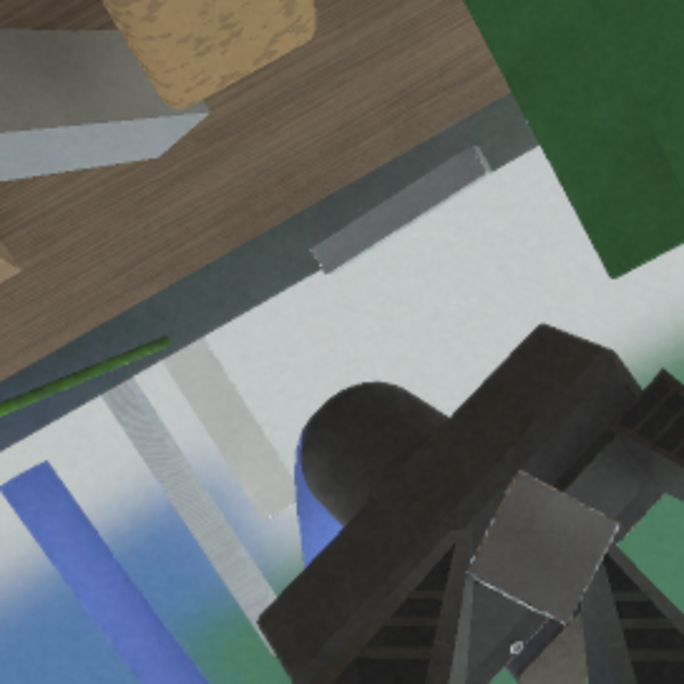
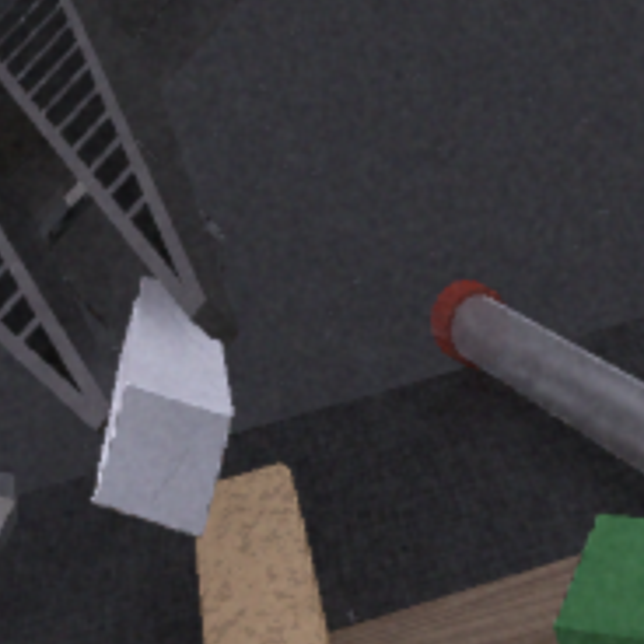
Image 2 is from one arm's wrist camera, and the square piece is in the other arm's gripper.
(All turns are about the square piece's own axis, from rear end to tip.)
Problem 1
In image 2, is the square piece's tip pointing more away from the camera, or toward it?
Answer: Toward

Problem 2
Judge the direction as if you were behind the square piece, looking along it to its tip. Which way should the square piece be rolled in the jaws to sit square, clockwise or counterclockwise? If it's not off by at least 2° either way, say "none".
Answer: Counterclockwise
